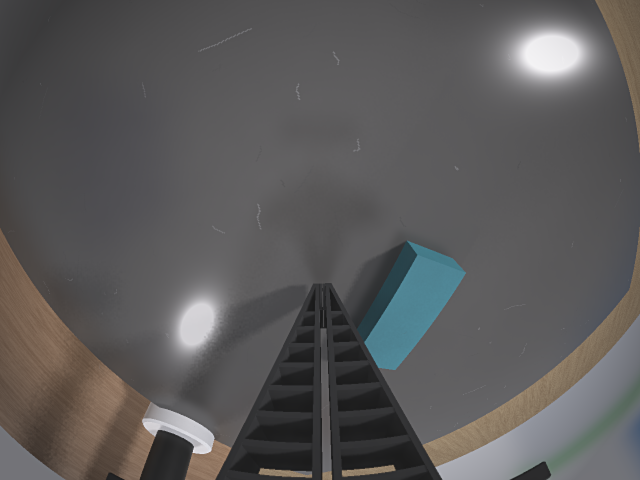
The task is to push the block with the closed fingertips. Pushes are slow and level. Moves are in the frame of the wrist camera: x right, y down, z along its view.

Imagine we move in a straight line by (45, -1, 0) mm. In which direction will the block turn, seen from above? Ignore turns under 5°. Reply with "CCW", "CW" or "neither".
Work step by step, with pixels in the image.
The push goes from (322, 292) to (411, 288).
In the image, it goes mostly right.
The center of mass is at (402, 314).
The push's line passes above the center of mass.
Pushing right, above the center of mass, turns it clockwise.
Answer: CW
